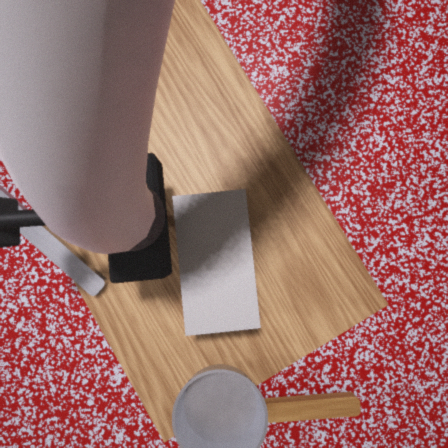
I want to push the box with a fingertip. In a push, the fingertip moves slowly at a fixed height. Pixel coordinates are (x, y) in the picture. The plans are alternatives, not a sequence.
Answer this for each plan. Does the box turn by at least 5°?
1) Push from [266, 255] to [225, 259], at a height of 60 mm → No.
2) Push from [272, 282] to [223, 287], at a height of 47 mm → Yes.
